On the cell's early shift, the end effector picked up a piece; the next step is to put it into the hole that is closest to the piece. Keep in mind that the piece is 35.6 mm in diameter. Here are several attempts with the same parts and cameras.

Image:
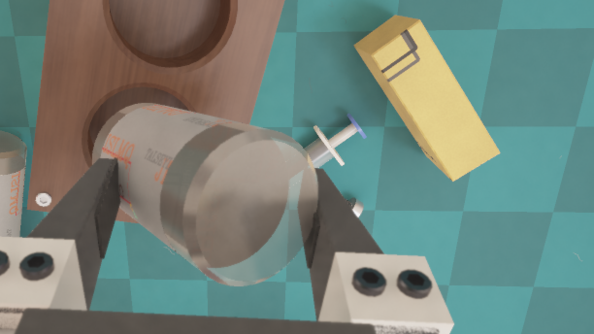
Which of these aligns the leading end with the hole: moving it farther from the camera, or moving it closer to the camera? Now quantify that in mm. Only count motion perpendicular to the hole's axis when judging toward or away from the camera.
farther, 2.5 mm
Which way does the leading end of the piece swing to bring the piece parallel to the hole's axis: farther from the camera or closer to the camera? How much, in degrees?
closer, 7°
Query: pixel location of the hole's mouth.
[144, 143]
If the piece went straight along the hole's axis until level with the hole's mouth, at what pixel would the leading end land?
[140, 137]

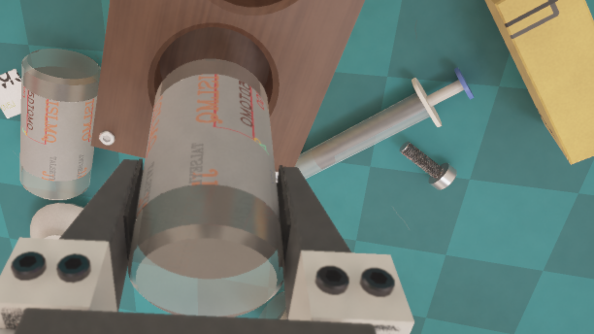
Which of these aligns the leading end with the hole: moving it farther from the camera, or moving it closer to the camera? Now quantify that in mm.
0.0 mm
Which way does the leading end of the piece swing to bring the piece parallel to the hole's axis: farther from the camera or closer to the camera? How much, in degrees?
farther, 10°
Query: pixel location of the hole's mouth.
[213, 89]
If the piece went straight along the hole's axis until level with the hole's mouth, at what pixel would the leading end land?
[212, 89]

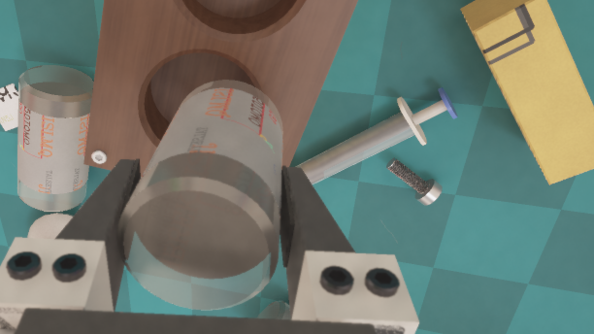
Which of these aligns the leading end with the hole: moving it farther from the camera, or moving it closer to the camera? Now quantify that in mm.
closer, 0.1 mm
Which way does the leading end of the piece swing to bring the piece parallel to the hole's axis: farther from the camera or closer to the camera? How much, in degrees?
closer, 5°
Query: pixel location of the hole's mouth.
[201, 111]
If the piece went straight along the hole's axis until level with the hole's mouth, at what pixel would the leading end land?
[228, 113]

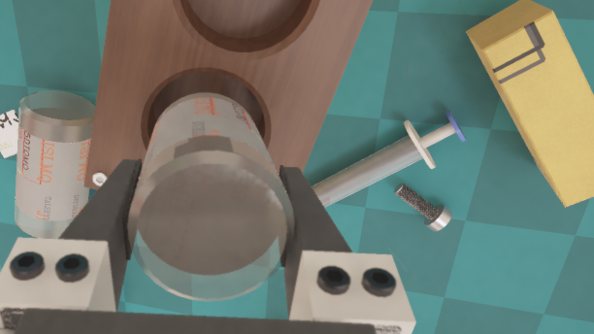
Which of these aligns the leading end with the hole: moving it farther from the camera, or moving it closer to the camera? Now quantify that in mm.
closer, 2.5 mm
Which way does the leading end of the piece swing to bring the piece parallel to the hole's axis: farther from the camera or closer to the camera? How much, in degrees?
closer, 10°
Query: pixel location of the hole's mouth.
[205, 131]
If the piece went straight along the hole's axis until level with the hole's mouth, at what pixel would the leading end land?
[205, 138]

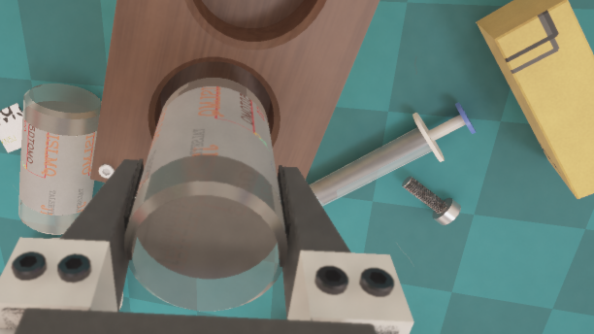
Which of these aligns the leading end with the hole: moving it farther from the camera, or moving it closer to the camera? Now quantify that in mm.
0.0 mm
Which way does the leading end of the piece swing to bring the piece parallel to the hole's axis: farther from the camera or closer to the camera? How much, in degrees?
0°
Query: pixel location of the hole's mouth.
[214, 122]
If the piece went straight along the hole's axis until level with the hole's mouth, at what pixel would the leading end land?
[214, 122]

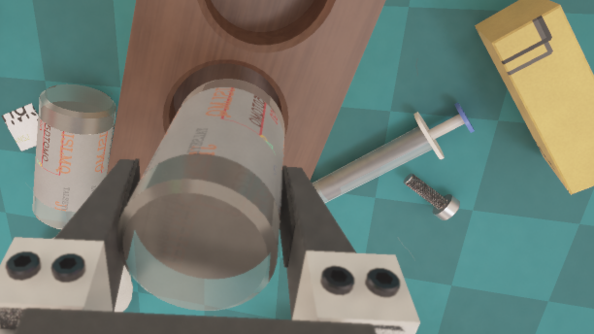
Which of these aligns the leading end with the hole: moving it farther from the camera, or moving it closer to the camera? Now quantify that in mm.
farther, 2.9 mm
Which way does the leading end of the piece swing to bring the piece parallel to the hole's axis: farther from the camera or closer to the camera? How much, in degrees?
closer, 1°
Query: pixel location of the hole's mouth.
[225, 121]
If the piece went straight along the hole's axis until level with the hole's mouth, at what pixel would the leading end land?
[230, 113]

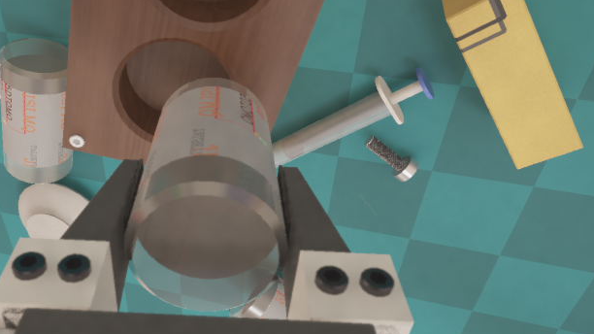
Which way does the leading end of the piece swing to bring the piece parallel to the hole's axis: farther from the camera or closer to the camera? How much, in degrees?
closer, 10°
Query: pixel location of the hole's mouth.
[175, 97]
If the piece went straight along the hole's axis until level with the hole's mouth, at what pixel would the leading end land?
[215, 101]

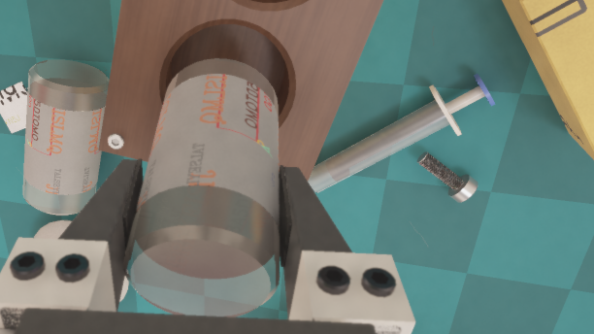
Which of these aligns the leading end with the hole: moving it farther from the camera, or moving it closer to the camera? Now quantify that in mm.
closer, 2.8 mm
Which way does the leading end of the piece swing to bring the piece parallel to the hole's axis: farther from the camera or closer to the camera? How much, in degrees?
farther, 15°
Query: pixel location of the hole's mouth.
[227, 89]
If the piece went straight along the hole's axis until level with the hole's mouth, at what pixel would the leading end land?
[221, 97]
